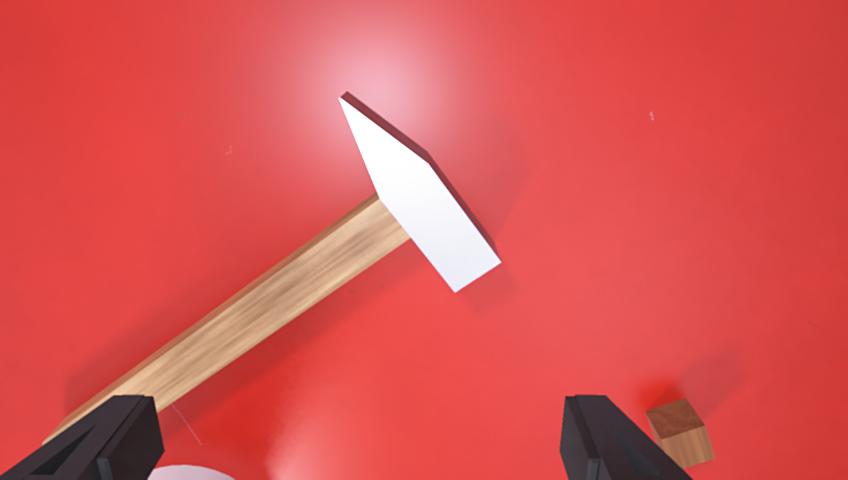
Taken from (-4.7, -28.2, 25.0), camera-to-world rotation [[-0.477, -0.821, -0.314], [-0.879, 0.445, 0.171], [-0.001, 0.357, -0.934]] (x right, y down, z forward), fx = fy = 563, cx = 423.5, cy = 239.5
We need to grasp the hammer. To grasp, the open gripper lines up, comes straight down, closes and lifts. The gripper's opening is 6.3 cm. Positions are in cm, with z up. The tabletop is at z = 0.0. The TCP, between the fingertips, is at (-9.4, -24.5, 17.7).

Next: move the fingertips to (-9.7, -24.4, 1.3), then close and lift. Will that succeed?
Yes
